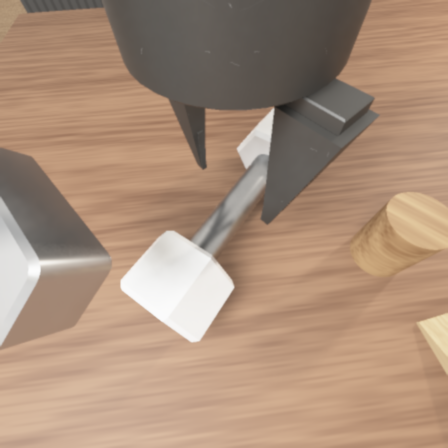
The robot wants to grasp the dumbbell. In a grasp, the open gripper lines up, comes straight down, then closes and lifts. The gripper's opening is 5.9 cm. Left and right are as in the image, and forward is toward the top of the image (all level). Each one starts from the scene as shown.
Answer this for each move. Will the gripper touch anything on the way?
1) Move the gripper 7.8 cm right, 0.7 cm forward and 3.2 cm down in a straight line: Yes
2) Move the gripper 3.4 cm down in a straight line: No
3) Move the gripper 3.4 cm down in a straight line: No
